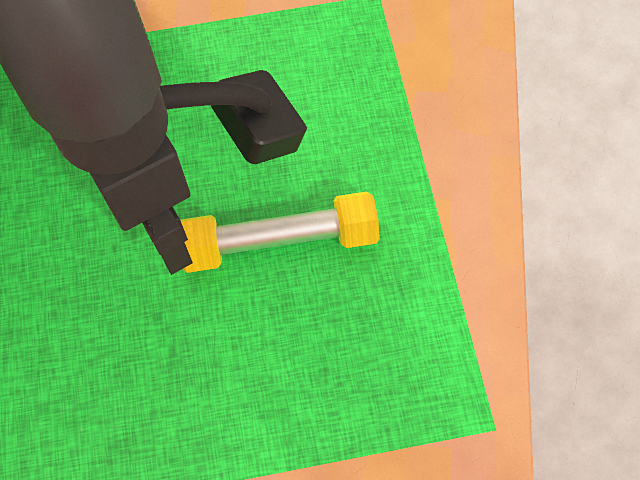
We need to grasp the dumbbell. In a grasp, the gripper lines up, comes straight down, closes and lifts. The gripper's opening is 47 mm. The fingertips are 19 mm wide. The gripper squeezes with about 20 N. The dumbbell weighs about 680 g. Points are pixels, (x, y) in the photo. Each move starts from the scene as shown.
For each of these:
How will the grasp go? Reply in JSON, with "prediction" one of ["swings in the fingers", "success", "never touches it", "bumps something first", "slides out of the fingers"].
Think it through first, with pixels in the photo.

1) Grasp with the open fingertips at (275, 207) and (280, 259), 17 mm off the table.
Way in: clear.
The fingers overlap it by 15 mm from their tips.
Width at the pads: 24 mm
Once gripped, the pads press on it head-on.
Weight: about 680 g
Center of mass: (278, 231), 0 mm horizontally from the middle of where it's gripped
The pads can hold that.
Answer: {"prediction": "success"}

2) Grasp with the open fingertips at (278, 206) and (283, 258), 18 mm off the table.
Way in: clear.
The fingers overlap it by 15 mm from their tips.
Width at the pads: 24 mm
Once gripped, the pads press on it head-on.
Weight: about 680 g
Center of mass: (278, 231), 2 mm horizontally from the middle of where it's gripped
The pads can hold that.
Answer: {"prediction": "success"}

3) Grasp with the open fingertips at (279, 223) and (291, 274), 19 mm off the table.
Way in: a finger hits the dumbbell at (268, 219).
Answer: {"prediction": "bumps something first"}

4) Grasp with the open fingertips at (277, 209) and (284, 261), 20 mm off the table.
Way in: clear.
The fingers overlap it by 13 mm from their tips.
Width at the pads: 23 mm
Once gripped, the pads press on it head-on.
Weight: about 680 g
Center of mass: (278, 231), 2 mm horizontally from the middle of where it's gripped
The pads can hold that.
Answer: {"prediction": "success"}

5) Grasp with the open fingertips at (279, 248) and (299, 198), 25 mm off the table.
Way in: clear.
The fingers overlap it by 7 mm from their tips.
They meet a corner or a slope.
That's too steep for friction to hold.
Answer: {"prediction": "slides out of the fingers"}
